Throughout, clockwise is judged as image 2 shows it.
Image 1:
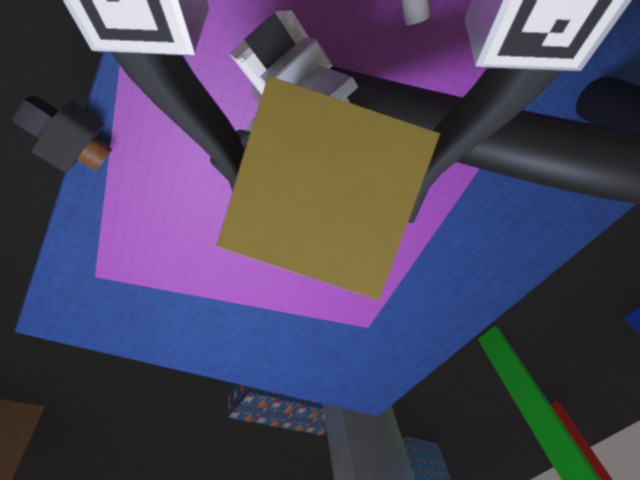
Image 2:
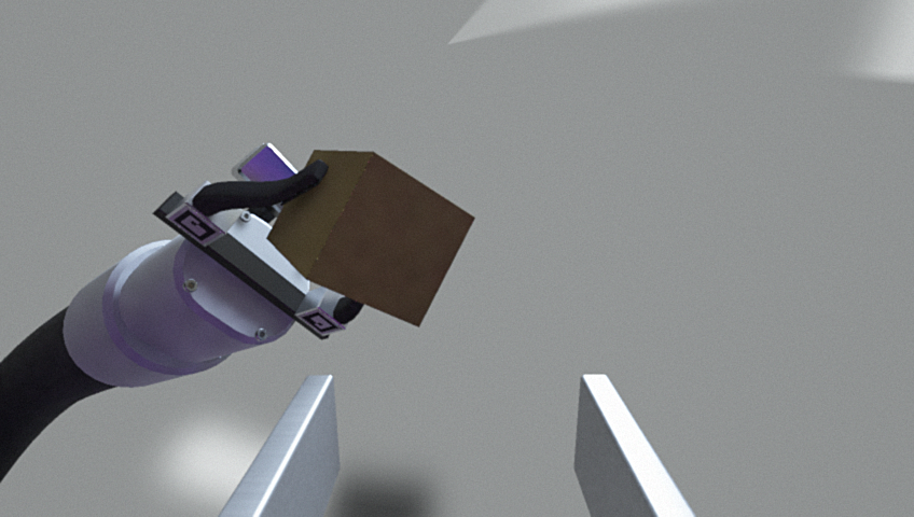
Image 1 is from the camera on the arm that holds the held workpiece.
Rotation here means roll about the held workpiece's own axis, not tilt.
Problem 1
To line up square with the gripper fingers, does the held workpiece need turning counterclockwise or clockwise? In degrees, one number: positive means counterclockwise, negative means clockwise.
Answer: -16
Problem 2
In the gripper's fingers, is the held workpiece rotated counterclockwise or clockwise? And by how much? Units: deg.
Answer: 16° counterclockwise
